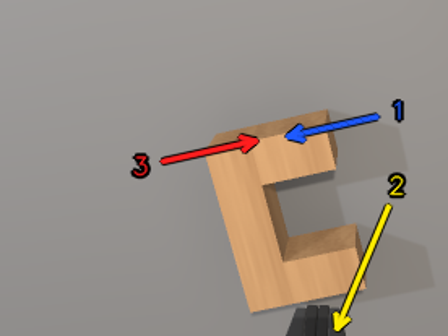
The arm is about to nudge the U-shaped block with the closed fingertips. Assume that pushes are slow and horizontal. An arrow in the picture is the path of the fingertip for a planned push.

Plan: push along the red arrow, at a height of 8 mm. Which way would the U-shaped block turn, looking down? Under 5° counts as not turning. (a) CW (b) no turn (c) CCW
a
